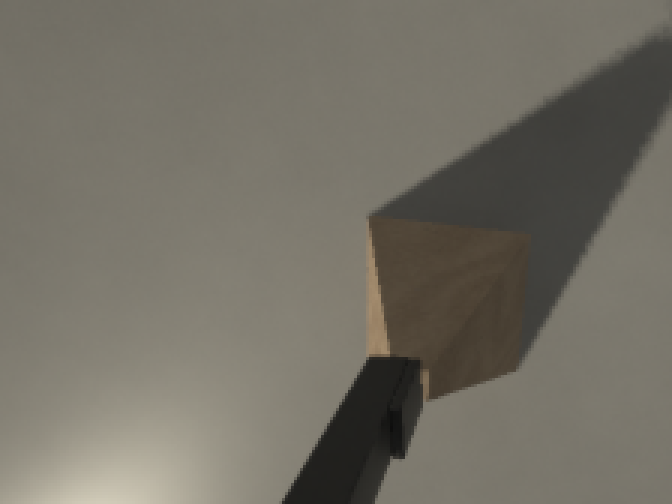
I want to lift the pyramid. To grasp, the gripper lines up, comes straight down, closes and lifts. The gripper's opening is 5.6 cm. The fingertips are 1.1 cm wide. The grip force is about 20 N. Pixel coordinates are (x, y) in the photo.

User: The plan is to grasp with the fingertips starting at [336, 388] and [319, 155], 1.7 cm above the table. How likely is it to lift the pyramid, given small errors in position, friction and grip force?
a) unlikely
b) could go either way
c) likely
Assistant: a
